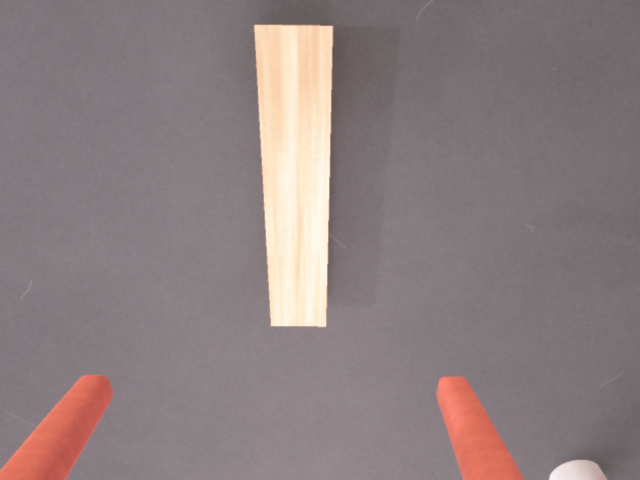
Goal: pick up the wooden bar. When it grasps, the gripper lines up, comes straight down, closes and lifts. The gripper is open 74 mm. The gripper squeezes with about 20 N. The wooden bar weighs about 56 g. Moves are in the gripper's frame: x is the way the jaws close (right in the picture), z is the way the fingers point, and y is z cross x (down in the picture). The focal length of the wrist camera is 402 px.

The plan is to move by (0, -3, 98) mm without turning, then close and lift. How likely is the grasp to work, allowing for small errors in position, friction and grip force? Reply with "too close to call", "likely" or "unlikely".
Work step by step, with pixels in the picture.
Open fingertips: (212, 206) and (380, 207)
Their height above the table: 29 mm
Way in: clear.
Between the pads: nothing. They close 7 mm short of it.
Answer: unlikely

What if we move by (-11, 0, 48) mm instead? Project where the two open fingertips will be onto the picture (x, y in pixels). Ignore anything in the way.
(143, 273) and (366, 274)

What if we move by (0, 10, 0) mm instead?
(121, 417) and (431, 418)

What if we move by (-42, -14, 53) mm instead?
(46, 227) and (273, 228)
